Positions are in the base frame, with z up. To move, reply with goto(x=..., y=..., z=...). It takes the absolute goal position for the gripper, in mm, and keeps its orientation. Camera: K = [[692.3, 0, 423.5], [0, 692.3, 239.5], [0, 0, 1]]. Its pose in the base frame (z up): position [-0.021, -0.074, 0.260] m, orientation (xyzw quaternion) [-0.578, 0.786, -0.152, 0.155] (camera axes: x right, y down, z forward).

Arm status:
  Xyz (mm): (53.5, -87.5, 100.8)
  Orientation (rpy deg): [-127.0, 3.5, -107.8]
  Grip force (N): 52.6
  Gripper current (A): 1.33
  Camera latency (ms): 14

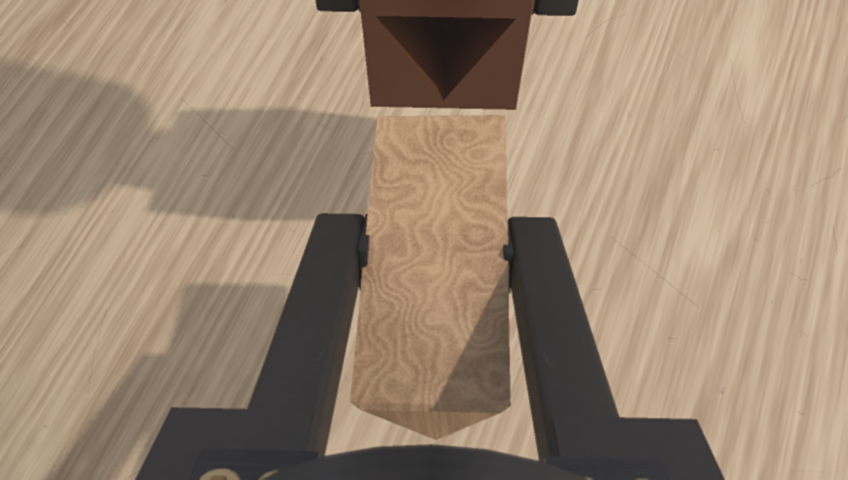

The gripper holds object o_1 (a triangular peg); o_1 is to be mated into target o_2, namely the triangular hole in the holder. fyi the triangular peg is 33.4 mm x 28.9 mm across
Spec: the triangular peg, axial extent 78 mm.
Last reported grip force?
52.6 N
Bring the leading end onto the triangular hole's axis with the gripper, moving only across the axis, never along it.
goto(x=53.8, y=-87.9, z=105.1)
